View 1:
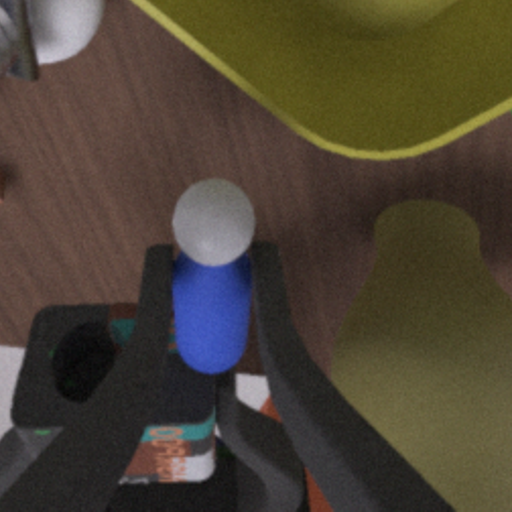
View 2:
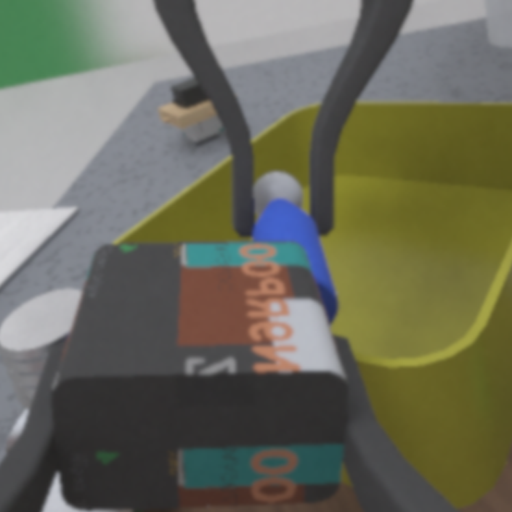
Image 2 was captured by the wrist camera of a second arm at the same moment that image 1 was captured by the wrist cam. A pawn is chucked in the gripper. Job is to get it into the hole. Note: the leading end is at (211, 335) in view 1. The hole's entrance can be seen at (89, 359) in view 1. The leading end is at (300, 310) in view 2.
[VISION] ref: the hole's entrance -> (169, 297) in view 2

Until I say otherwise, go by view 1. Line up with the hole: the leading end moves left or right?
left

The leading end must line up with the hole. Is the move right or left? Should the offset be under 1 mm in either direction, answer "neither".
left

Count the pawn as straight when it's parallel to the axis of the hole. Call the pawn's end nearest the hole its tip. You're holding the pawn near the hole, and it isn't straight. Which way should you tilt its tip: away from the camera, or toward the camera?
toward

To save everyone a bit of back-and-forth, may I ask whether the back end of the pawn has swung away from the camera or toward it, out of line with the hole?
Toward
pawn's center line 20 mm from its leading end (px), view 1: (212, 287)
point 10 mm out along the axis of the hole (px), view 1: (82, 335)
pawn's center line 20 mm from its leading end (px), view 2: (287, 248)
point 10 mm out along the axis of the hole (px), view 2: (171, 266)
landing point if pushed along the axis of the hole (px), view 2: (301, 311)
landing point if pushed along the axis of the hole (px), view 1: (211, 336)

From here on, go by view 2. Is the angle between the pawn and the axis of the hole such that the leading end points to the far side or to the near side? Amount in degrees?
2° to the far side
